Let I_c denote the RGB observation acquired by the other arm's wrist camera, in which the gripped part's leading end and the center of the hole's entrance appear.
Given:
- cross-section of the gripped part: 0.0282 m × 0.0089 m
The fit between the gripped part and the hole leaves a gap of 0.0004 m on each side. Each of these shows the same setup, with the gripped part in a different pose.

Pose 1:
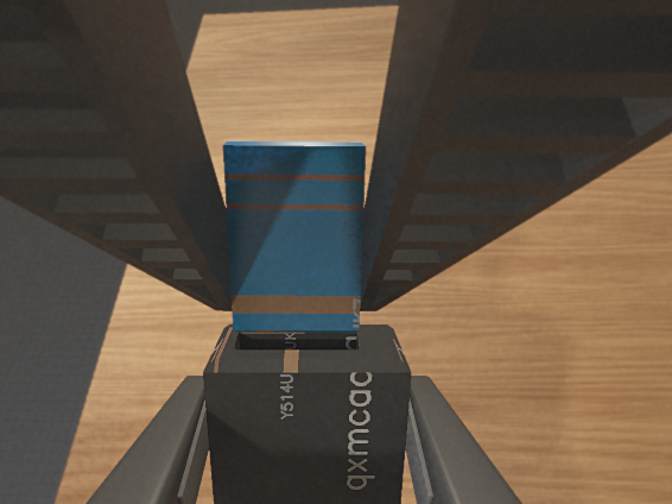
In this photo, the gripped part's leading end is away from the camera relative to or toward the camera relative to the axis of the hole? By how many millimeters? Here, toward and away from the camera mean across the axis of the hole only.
0.0 mm

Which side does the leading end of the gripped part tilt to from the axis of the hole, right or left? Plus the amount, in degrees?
0°

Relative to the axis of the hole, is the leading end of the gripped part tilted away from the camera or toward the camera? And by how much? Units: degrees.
0°

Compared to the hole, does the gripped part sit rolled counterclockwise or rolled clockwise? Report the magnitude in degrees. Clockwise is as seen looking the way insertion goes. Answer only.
0°

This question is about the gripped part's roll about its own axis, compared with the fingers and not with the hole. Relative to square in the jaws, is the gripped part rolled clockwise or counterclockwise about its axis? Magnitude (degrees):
0°
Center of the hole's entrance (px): x=297, y=340
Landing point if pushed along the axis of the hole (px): x=297, y=340

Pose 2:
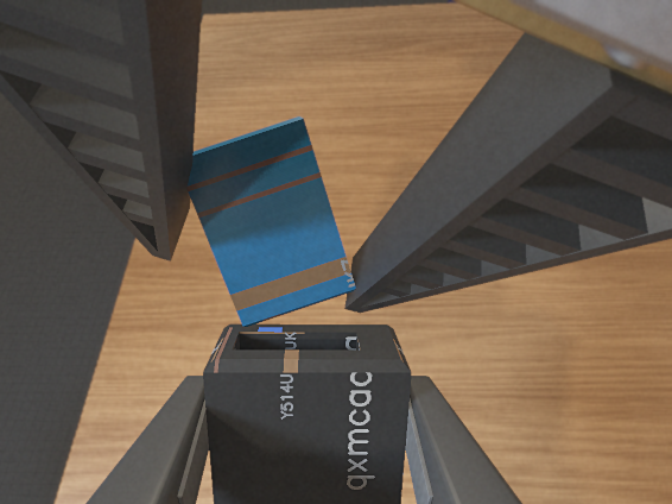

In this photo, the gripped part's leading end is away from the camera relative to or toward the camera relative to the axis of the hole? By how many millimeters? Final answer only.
Away, 6.5 mm

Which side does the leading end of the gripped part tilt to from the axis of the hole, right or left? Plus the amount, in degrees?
Right, 18°

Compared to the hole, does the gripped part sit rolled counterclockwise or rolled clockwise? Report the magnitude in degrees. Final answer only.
Counterclockwise, 5°

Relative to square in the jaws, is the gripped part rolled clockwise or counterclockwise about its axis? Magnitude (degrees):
Clockwise, 1°
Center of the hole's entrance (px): x=297, y=340
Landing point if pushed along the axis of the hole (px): x=299, y=329

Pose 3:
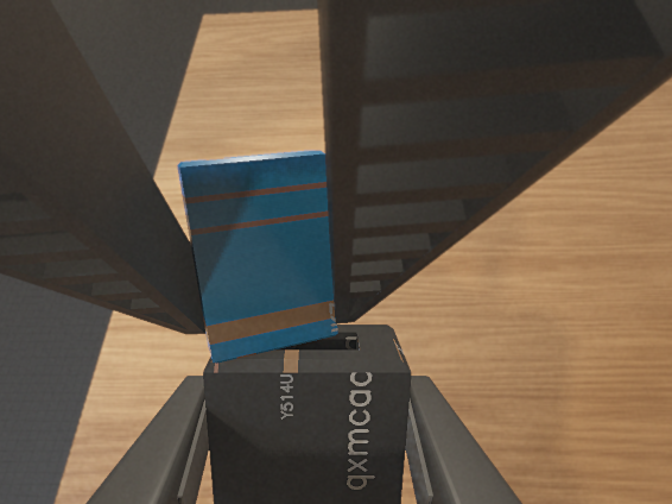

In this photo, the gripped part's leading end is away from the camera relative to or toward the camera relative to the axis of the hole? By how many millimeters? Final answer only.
Toward, 3.5 mm

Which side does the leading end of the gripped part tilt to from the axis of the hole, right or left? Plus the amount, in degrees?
Right, 5°

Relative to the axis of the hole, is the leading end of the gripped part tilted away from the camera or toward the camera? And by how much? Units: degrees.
0°

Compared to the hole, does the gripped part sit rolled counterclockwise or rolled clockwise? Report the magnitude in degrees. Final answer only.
Counterclockwise, 20°

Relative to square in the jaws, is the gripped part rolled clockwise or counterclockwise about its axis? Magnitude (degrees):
Counterclockwise, 20°
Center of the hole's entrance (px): x=297, y=340
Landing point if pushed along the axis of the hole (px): x=273, y=347

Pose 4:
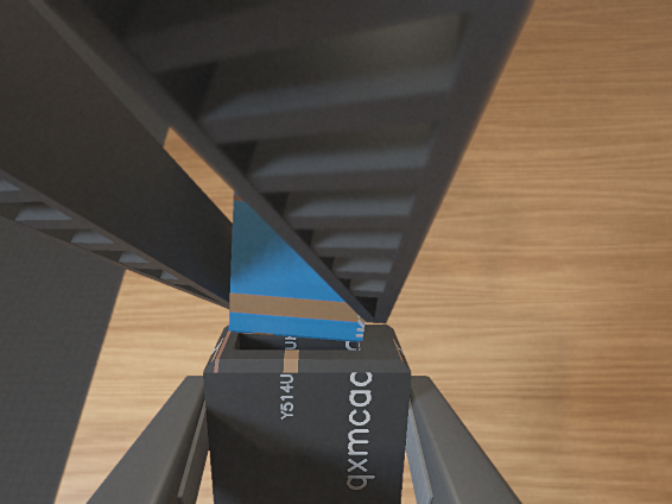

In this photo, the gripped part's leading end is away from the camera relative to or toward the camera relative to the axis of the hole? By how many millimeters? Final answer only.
Toward, 5.7 mm

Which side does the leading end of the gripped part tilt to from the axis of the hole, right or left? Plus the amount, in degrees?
Left, 5°

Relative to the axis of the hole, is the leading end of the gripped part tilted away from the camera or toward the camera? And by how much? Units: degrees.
0°

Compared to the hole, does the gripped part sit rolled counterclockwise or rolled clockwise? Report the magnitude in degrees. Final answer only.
0°

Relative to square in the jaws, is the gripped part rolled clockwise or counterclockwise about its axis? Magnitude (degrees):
Counterclockwise, 26°
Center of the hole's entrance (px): x=297, y=340
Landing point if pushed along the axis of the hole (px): x=296, y=351

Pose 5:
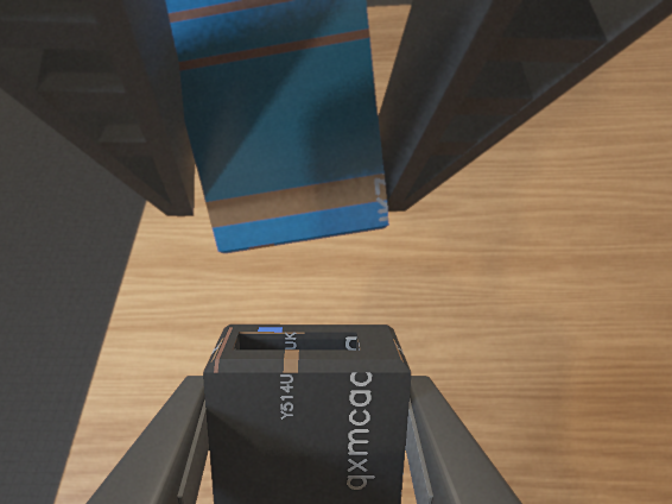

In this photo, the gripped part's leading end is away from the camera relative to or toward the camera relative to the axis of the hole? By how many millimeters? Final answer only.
Toward, 20.3 mm

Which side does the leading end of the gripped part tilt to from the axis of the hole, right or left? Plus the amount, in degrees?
Right, 10°

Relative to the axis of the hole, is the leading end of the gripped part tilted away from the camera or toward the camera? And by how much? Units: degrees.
Away, 4°

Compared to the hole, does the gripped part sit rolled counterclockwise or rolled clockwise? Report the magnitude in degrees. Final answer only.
0°

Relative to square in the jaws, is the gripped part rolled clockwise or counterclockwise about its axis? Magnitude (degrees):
Clockwise, 7°
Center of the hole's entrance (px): x=297, y=340
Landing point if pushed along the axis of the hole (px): x=304, y=386

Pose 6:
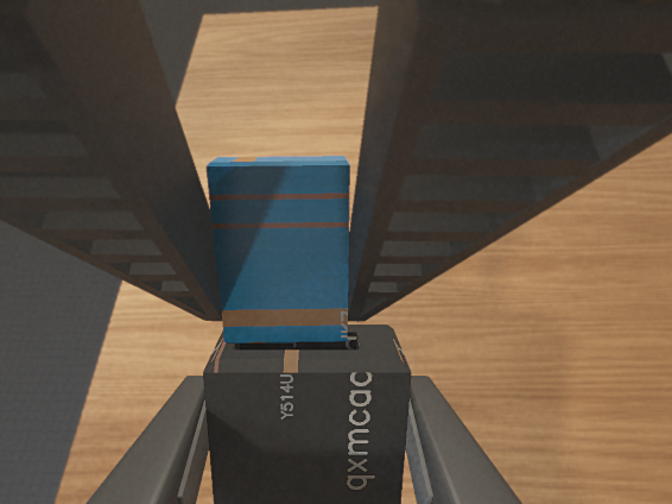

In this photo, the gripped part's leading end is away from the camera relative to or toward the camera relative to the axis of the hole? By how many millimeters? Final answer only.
Away, 1.9 mm

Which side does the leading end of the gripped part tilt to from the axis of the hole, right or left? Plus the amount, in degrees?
Right, 1°

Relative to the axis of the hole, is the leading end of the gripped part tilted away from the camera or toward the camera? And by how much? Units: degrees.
Away, 5°

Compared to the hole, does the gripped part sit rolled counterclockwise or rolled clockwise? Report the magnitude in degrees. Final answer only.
0°

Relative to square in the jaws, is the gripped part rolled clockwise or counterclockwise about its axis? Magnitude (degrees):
0°
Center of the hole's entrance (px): x=297, y=340
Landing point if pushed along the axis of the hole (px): x=287, y=337

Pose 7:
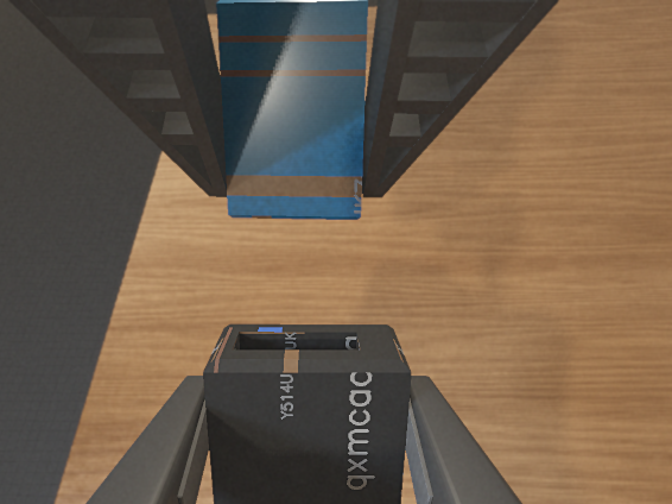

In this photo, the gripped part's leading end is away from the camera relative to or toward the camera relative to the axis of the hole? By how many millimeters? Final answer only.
Away, 2.1 mm

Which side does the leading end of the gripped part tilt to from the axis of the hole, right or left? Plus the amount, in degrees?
0°

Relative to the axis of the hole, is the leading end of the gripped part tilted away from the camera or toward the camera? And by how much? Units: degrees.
Toward, 1°

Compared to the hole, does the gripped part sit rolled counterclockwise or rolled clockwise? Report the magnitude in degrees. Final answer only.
Clockwise, 5°

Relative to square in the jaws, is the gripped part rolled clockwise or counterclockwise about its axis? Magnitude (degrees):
Clockwise, 5°
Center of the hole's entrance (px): x=297, y=340
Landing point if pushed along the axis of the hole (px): x=297, y=336

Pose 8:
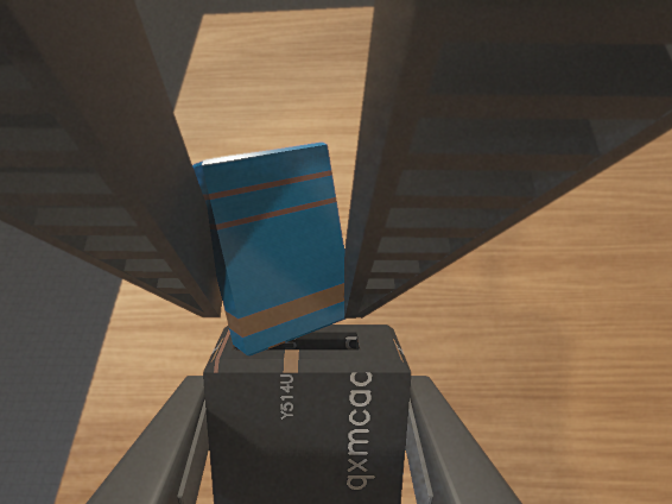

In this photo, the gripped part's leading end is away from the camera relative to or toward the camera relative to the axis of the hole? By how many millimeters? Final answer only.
Toward, 0.1 mm

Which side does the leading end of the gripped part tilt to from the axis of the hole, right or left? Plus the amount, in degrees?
Right, 10°

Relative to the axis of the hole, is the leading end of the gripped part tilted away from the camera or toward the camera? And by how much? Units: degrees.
Toward, 3°

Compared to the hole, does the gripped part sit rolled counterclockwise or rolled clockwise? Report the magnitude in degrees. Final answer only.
Counterclockwise, 30°

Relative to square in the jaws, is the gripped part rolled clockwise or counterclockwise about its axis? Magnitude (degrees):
Counterclockwise, 30°
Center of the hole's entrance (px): x=297, y=340
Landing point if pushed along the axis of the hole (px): x=296, y=340
